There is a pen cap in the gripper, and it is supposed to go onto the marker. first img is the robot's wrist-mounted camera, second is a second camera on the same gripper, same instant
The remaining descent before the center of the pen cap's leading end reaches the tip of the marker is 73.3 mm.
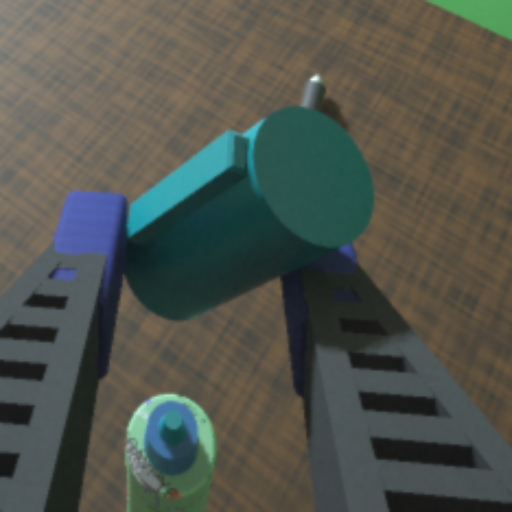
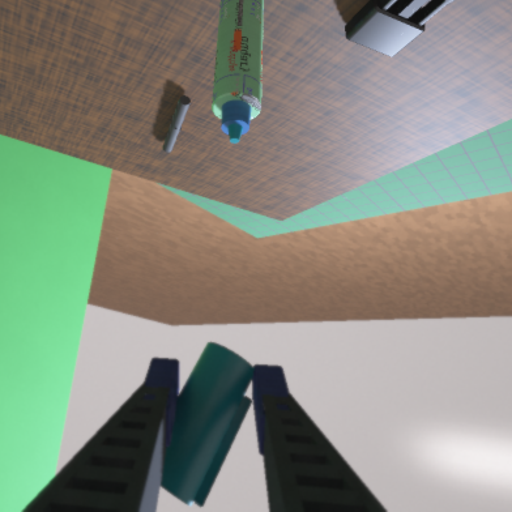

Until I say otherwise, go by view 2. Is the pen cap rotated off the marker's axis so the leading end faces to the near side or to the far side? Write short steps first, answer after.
If it were straight, the pen cap would be seen about 85° from end-on
It's seen about 78° from end-on
Its back end leans 85 - 78 = 7° to the near side, so its leading end points to the far side
Answer: far side
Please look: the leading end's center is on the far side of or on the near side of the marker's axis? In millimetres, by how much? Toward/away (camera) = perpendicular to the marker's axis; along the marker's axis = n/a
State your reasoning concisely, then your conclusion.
View 2: leading end at (231, 356), marker at (234, 140)
View 1: leading end at (170, 260), marker at (173, 419)
Let g be the gap along the axis, d the offset away from view 2's camera, and s the offset to the right in view 2
s ≈ 2.3 mm
In view 2 it looks 59.6 mm out along the axis: 0.84 g + 0.54 d = 59.6
In view 1 it looks 18.1 mm out along the axis: 0.3 g + 0.95 d - 0.06 s = 18.1
Solving: g = 73.5 mm, d = -4.0 mm
Answer: near side, 4.0 mm
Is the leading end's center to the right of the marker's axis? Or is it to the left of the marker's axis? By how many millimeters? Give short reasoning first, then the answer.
Leading end at (231, 356), marker at (234, 140)
Gap along the axis ≈ 73.3 mm
Pushed straight on, it lands at (241, 135)
Its miss has a component of 6.6 px right
Scale that way ≈ 2.85 px/mm
Offset = 6.6 / 2.85 = 2.3 mm
Answer: right, 2.3 mm
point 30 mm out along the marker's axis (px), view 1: (178, 357)
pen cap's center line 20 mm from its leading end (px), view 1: (244, 215)
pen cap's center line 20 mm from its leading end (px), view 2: (195, 426)
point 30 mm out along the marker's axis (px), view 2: (230, 218)
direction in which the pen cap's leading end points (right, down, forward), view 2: [0.52, -0.74, 0.42]
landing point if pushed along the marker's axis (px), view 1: (160, 440)
